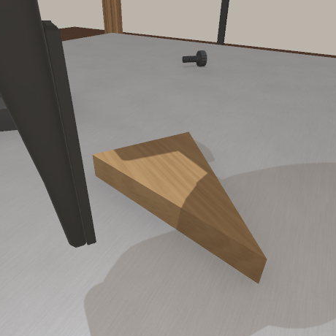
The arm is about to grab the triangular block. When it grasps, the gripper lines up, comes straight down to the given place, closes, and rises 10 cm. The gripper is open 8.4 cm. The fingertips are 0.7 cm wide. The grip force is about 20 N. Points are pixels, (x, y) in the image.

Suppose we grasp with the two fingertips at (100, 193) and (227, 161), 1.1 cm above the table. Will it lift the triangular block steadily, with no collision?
Yes
